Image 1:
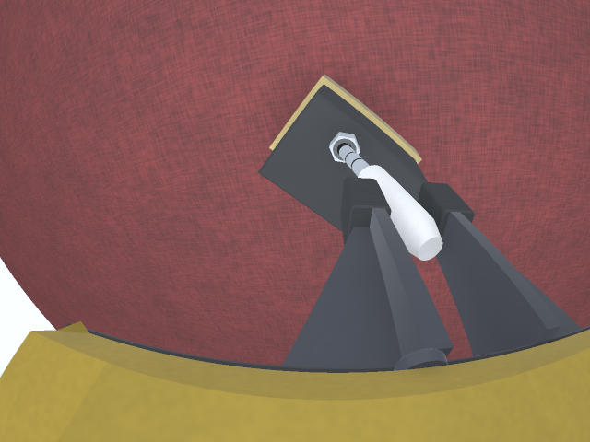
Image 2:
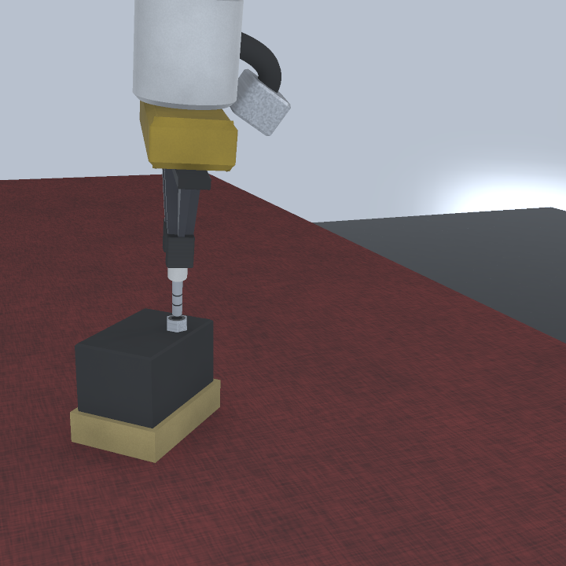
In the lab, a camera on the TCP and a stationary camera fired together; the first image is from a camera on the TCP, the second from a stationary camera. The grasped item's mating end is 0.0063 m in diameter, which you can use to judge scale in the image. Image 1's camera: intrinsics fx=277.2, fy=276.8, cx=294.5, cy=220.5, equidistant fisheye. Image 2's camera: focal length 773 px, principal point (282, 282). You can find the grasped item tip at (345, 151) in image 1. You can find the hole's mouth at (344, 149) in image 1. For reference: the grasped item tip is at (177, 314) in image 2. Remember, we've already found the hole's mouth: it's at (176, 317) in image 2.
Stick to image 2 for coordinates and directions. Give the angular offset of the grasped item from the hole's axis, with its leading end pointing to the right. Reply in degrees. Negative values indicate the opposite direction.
-1
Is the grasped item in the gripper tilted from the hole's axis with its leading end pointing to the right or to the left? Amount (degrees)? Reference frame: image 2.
Left, 1°
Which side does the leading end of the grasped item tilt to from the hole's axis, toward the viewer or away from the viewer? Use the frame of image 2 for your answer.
Away
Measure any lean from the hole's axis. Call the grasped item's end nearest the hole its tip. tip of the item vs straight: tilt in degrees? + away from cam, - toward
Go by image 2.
+20°
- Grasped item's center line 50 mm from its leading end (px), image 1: (397, 208)
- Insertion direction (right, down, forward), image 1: [0.17, -0.55, 0.82]
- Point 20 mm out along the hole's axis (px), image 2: (176, 287)
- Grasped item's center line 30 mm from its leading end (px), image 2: (177, 276)
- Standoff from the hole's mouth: 2 mm
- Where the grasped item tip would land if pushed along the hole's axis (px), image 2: (177, 318)
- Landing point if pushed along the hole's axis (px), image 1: (345, 149)
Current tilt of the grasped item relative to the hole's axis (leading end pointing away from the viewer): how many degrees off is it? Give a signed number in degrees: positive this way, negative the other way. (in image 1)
-1
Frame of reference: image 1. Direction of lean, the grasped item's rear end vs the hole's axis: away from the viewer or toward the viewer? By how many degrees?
Away, 1°
